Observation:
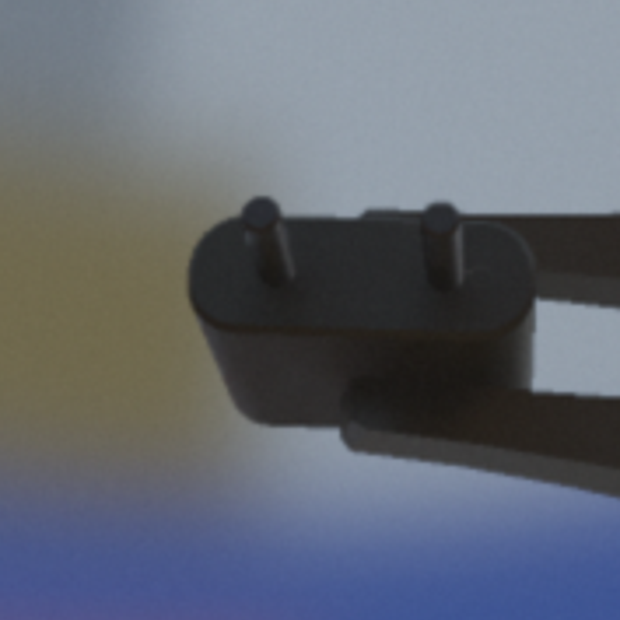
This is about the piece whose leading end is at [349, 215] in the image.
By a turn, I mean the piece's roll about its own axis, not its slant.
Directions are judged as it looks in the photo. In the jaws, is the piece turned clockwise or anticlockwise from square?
clockwise

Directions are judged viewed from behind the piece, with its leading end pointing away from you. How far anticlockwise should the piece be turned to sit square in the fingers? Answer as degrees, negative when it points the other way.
-4

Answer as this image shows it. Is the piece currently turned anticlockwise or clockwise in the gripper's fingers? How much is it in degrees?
4° clockwise
